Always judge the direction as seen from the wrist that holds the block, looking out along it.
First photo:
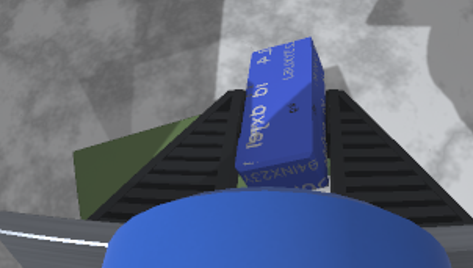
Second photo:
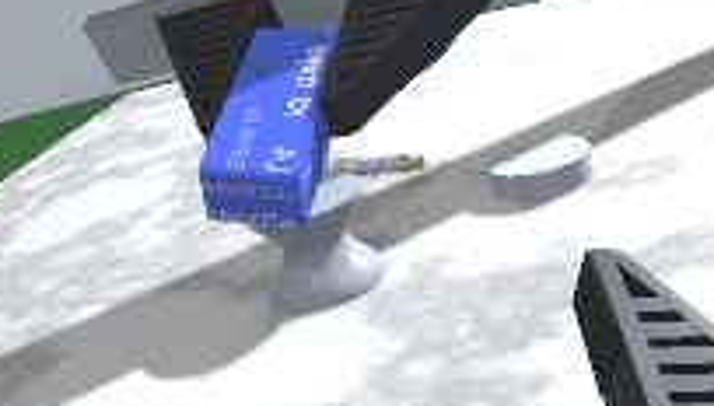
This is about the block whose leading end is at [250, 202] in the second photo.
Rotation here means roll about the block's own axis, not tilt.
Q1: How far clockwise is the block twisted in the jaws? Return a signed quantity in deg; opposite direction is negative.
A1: -18
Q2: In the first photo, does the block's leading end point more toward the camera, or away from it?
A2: away
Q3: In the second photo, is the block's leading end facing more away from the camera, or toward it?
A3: toward
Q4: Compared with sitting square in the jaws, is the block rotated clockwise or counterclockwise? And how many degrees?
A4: 18 deg counterclockwise
